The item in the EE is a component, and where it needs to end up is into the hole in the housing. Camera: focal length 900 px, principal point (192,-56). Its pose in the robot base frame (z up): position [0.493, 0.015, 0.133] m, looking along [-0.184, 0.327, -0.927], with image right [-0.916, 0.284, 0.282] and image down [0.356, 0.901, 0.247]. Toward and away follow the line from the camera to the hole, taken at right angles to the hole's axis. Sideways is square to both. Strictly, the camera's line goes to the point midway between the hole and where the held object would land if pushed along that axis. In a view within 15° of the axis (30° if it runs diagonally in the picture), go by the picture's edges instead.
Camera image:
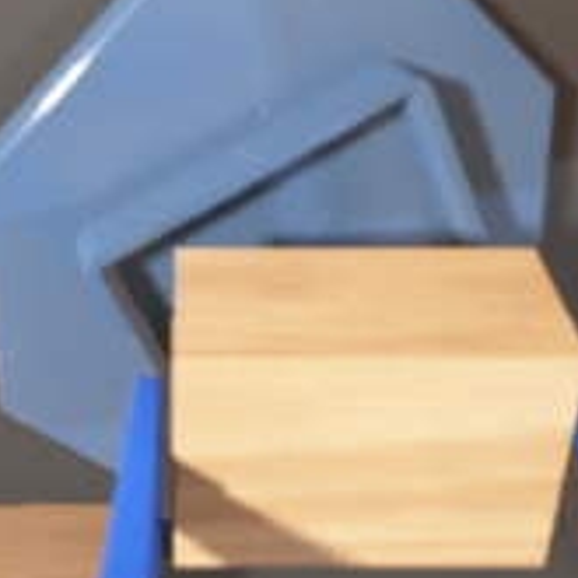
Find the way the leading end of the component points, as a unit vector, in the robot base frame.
[-0.30, -0.04, -0.95]

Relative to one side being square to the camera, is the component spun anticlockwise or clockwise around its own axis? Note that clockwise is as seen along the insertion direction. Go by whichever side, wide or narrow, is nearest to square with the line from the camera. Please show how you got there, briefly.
Across its leading end, its midline runs from (176,349) to (515,349)
Square to the camera, that would run from (180,375) to (516,321)
So it's rolled about 12° clockwise
Answer: clockwise

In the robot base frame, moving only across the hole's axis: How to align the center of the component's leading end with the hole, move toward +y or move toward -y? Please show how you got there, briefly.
Move to the right ≈ 1.6 mm, along [-0.97, -0.23, 0.00]
Move further from the camera ≈ -4.4 mm, along [-0.23, 0.97, 0.00]
y: 1.6 × -0.23 + -4.4 × 0.97 = -4.6 mm
Answer: -y

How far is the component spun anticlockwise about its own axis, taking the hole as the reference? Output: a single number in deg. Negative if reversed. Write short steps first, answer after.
Across its leading end, its midline runs from (176,349) to (515,349)
Matched to the hole, that would run from (190,397) to (511,298)
So it's rolled about 23° clockwise
Answer: -23

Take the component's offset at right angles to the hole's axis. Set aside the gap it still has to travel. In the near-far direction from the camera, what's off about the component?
It's too far from the camera.

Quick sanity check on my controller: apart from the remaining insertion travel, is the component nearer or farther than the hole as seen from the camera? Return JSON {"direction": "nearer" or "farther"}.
{"direction": "farther"}

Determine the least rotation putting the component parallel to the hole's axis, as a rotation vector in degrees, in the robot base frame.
[2, -18, 0]

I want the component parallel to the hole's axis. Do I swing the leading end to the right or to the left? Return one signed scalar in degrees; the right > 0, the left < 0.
-18

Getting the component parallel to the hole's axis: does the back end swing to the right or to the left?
right

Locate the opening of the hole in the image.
(311,279)

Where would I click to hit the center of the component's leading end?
(346,349)

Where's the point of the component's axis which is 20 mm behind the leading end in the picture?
(370,469)

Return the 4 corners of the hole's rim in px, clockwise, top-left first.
(115,273), (411,103), (481,285), (215,448)

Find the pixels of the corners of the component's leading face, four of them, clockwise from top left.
(175,248), (533,248), (499,439), (177,439)

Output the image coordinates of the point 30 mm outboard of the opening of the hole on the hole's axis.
(403,414)

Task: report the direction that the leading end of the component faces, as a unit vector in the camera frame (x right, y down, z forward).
[0.00, -0.38, 0.93]

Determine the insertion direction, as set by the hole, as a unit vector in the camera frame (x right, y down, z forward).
[-0.28, -0.25, 0.93]

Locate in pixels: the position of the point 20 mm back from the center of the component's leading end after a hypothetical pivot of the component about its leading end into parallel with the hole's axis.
(412,449)

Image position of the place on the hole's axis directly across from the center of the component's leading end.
(342,324)
